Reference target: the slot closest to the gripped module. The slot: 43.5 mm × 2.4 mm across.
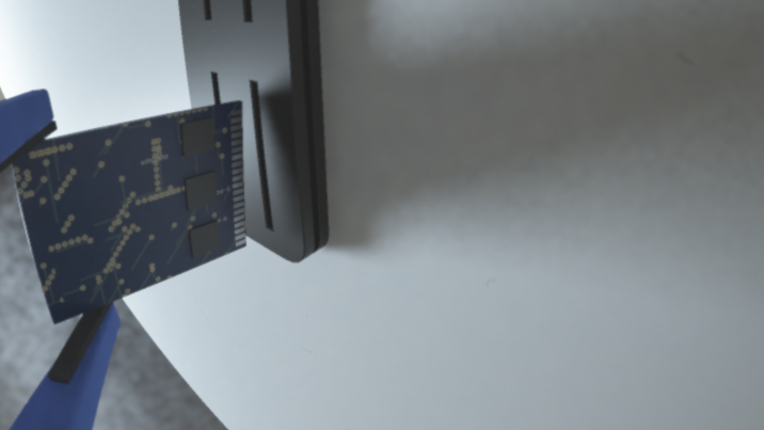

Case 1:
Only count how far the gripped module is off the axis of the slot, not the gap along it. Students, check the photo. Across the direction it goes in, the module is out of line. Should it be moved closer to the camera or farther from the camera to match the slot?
Closer

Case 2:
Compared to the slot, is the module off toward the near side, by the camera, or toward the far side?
Toward the far side, 4.9 mm.

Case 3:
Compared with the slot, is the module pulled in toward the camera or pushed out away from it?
Pushed out

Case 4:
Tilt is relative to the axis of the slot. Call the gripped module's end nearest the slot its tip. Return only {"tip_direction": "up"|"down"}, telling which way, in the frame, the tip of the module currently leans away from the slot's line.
{"tip_direction": "down"}

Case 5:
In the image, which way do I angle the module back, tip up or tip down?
Tip up

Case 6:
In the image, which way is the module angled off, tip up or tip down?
Tip down

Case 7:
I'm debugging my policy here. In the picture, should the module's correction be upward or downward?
Upward

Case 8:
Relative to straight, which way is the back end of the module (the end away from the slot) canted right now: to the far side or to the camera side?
Camera side

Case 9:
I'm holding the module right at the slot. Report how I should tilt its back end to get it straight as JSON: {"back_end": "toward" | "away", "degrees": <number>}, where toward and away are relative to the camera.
{"back_end": "away", "degrees": 4}

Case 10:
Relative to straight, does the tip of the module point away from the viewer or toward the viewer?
away
